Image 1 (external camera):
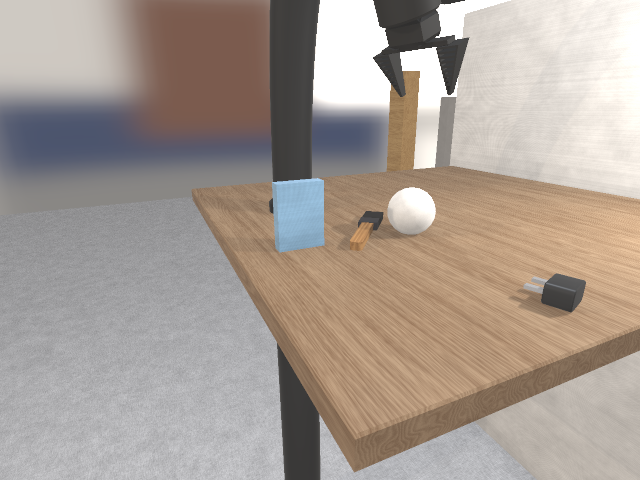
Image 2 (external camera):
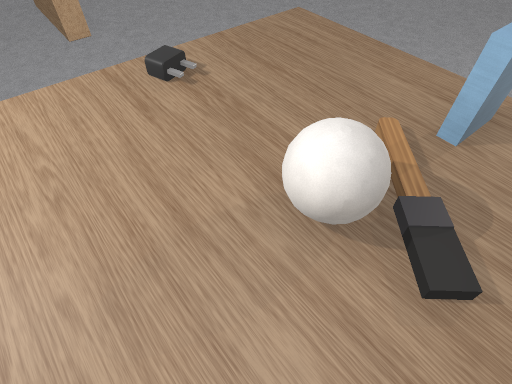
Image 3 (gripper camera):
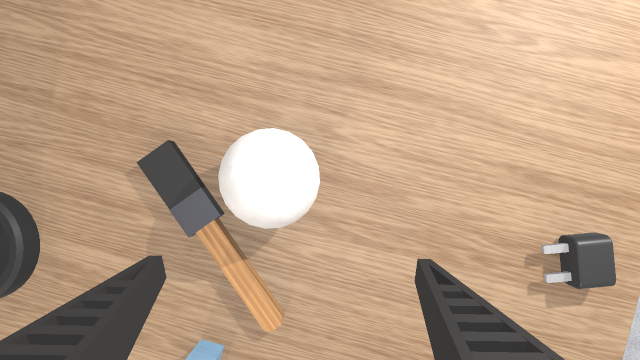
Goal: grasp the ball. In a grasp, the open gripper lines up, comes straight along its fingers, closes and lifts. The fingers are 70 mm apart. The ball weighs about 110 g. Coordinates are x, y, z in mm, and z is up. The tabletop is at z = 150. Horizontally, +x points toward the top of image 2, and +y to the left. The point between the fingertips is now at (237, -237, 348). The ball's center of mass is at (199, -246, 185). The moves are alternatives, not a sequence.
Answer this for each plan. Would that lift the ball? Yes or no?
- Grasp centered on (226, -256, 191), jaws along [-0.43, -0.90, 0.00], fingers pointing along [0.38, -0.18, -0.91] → No
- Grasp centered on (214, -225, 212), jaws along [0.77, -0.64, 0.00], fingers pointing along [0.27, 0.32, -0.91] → No
